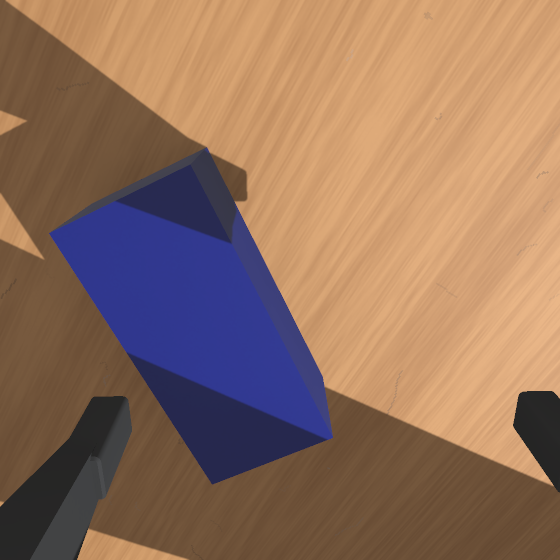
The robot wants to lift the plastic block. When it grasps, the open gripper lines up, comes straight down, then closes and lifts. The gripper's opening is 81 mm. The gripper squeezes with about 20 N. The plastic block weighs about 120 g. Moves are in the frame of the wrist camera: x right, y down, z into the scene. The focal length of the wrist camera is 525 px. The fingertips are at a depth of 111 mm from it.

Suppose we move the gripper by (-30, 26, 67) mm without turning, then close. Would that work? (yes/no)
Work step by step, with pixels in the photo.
Open fingertips: (98, 439) and (338, 436)
Their height above the table: 18 mm
Way in: clear.
The fingers overlap it by 16 mm from their tips.
They meet a corner or a slope.
That's too steep for friction to hold.
Answer: no
